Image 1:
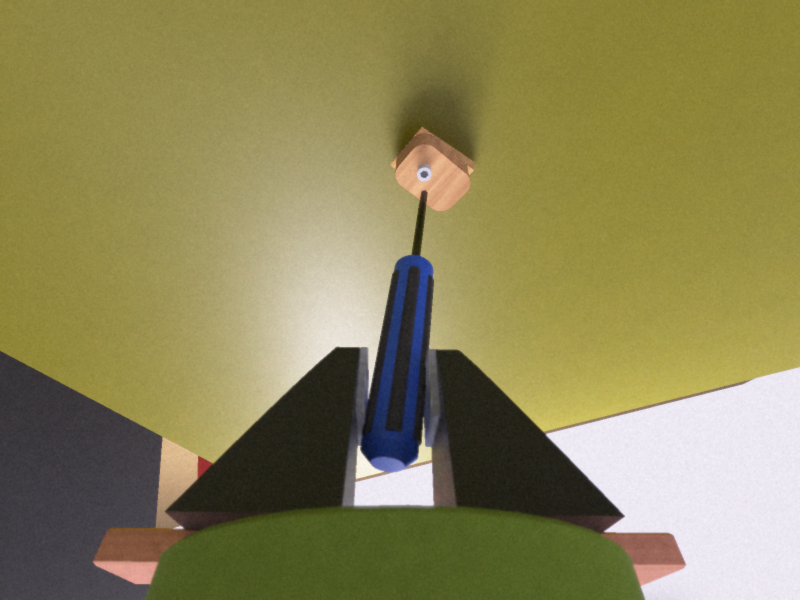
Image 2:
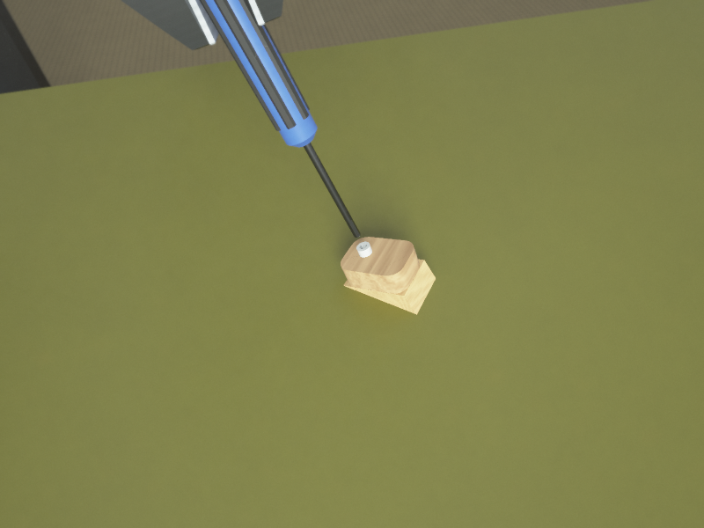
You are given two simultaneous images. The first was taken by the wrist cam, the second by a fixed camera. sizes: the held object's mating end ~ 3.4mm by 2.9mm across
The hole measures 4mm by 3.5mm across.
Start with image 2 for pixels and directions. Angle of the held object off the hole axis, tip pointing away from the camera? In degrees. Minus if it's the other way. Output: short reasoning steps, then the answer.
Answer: Tip at [357, 235]
50 mm back along its center line: [307, 146]
If it were straight, that would be at [319, 142]
The difference has a component of 1.6 px away from the camera
At about 1.04 px/mm, that's 1.6 / 1.04 = 1.5 mm
Its tail end leans asin(1.5 / 50) = 2° that way, so its tip points toward the camera
So: -2

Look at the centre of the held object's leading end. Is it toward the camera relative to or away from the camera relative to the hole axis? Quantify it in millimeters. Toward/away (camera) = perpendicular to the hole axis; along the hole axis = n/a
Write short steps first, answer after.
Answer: Image 2: tip at [357, 235], hole at [363, 246]
Image 1: tip at [424, 193], hole at [424, 174]
Let g be the gap along the axis, d the offset away from image 2's camera, and s the offset to the right in image 2
s ≈ -0.4 mm
In image 2 it looks 5.6 mm out along the axis: 0.8 g + 0.6 d = 5.6
In image 1 it looks 8.1 mm out along the axis: 0.47 g - 0.88 d + 0.03 s = 8.1
Solving: g = 9.9 mm, d = -3.9 mm
So: 3.9 mm toward
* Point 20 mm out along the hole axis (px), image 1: [425, 197]
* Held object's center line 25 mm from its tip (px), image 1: [420, 223]
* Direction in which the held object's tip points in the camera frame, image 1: [0.11, -0.70, 0.70]
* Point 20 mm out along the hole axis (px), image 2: [349, 214]
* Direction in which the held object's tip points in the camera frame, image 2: [0.41, 0.69, 0.59]
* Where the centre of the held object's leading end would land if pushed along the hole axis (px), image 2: [364, 251]
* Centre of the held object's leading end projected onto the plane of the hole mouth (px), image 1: [423, 182]
